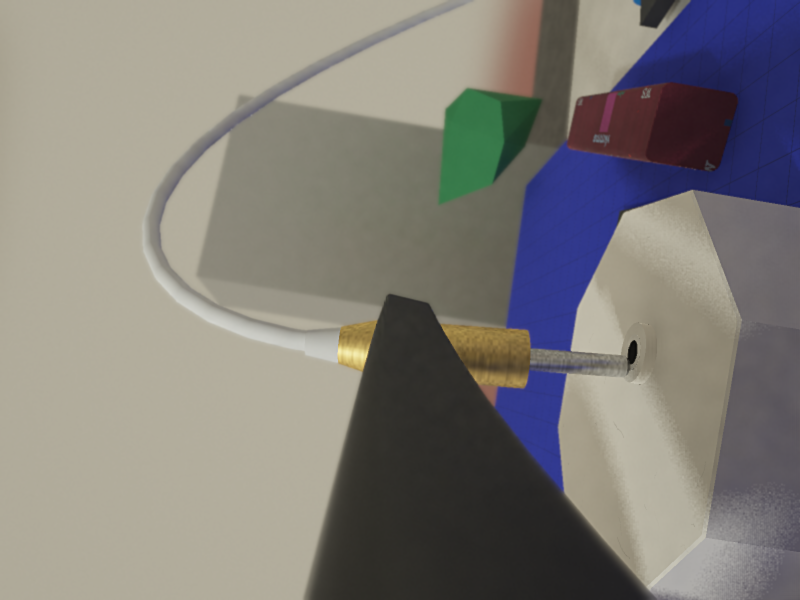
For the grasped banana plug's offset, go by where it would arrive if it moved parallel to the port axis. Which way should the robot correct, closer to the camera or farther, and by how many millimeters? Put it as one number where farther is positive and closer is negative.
-1 mm
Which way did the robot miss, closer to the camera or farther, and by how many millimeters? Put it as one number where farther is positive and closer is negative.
+1 mm
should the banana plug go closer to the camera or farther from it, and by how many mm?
closer to the camera, 1 mm
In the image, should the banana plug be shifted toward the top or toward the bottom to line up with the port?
Toward the top
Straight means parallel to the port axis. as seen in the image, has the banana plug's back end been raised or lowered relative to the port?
it's been lowered.
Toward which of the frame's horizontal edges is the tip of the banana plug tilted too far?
Toward the top edge
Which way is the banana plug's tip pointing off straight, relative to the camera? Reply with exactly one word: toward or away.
toward
